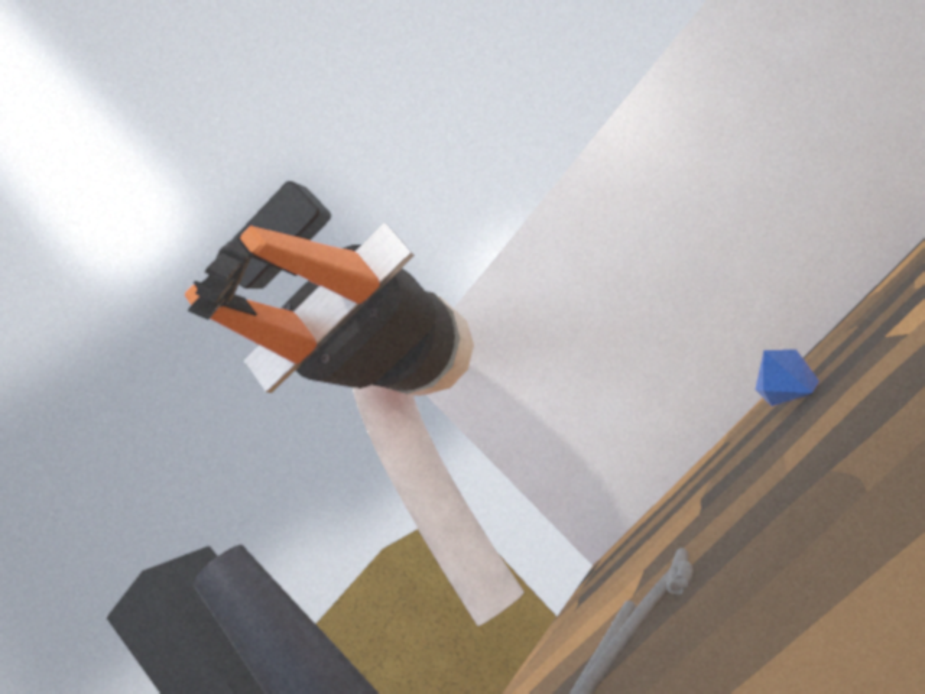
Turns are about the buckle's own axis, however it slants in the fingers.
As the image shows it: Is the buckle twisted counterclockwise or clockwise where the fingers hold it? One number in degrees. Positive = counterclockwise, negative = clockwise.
19

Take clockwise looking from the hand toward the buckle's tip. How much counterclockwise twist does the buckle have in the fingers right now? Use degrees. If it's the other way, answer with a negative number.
-19

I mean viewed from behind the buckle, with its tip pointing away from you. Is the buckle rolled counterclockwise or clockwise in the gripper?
clockwise

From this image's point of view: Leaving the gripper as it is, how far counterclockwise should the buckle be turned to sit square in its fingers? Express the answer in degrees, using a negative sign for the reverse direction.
-19
